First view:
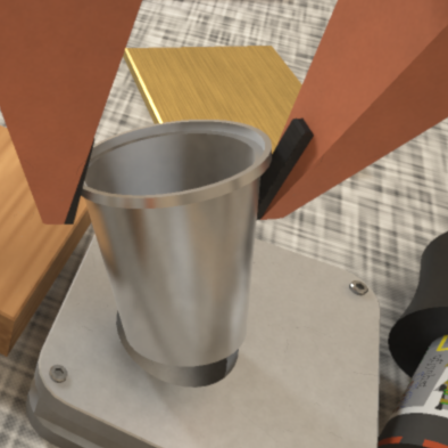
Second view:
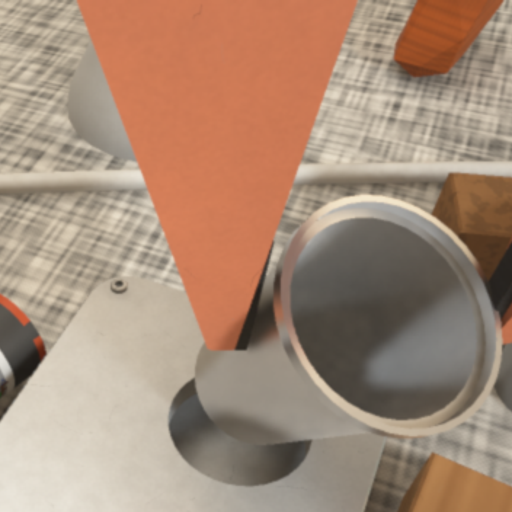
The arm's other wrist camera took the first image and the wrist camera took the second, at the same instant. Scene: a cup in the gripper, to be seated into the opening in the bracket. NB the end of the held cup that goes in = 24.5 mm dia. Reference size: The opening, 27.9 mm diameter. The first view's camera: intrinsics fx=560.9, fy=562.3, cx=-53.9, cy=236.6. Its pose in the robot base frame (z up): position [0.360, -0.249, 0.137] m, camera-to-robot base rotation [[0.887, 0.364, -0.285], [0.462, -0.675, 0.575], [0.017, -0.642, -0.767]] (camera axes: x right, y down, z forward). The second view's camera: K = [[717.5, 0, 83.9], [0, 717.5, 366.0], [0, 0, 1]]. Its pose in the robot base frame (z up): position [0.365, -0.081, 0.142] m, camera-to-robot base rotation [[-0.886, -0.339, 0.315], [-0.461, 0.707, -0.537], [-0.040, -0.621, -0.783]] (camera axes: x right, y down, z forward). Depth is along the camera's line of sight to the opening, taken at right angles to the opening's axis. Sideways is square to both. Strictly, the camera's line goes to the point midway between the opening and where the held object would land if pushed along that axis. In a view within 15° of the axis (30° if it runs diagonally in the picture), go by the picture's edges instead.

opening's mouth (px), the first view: [176, 331]
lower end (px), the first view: [183, 327]
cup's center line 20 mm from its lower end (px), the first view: [174, 249]
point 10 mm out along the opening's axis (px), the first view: [191, 308]
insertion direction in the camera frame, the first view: [-0.02, 0.64, 0.77]
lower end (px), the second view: [254, 381]
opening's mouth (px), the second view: [239, 423]
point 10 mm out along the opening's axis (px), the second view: [246, 393]
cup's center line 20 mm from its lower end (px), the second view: [312, 352]
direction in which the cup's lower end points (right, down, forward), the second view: [-0.25, 0.26, 0.93]
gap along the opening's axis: 8.3 mm
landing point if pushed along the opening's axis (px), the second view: [248, 406]
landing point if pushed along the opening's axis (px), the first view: [170, 346]

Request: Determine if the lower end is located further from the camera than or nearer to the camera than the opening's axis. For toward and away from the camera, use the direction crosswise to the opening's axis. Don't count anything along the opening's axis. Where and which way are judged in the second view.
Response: further

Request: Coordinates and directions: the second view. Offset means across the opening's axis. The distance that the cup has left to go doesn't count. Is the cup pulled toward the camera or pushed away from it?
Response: pushed

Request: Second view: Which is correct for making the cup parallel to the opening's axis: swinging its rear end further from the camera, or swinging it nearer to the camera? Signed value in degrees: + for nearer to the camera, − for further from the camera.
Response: -17

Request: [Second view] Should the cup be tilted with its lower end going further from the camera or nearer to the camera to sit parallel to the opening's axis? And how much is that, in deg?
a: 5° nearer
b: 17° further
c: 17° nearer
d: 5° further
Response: c

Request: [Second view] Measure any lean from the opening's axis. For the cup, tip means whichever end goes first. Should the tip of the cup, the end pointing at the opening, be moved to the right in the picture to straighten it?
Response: Yes

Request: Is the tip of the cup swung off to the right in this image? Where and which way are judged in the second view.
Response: No.

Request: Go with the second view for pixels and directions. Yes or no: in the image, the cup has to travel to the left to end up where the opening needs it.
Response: Yes

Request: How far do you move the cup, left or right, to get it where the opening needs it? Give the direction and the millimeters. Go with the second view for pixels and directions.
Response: 1.0 mm left

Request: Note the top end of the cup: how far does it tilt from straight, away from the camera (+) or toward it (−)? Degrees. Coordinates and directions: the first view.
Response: 7°

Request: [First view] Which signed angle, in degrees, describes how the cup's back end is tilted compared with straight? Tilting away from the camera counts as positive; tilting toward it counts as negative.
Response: +7°
